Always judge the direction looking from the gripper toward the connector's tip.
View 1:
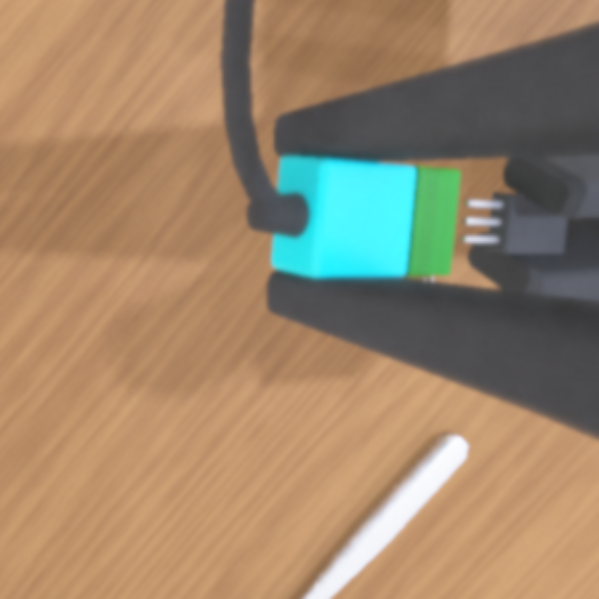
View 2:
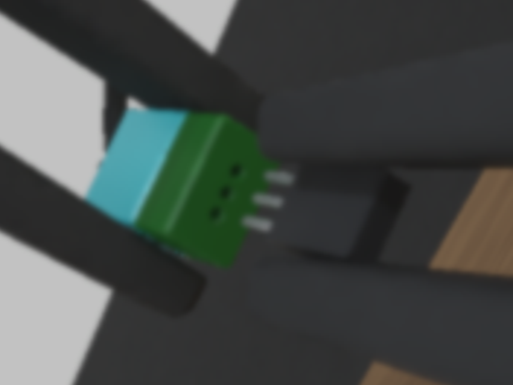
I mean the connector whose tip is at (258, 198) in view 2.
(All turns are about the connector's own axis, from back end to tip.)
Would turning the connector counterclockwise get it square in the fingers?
Yes
